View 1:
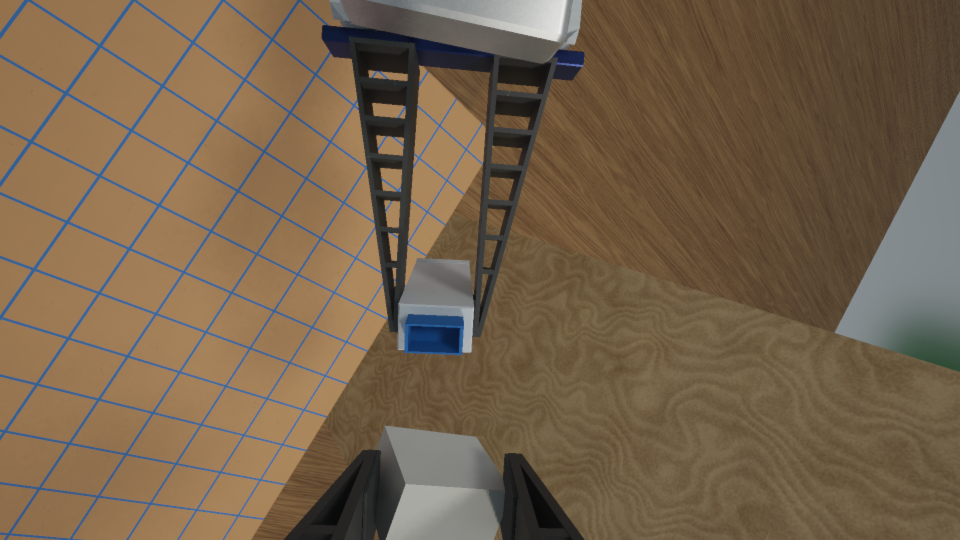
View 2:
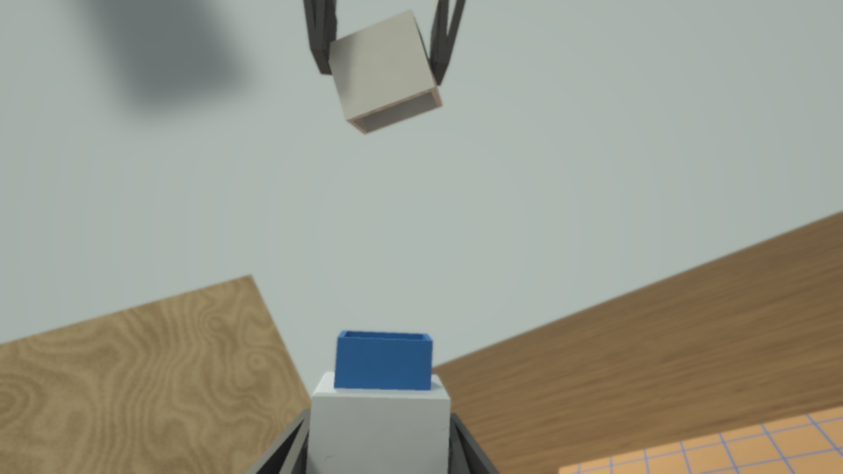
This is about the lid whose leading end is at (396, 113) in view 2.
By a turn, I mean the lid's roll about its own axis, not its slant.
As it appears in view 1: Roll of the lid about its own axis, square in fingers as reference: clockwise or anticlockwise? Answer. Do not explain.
Clockwise
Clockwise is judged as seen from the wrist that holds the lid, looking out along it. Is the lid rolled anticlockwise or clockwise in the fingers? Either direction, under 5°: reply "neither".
Clockwise
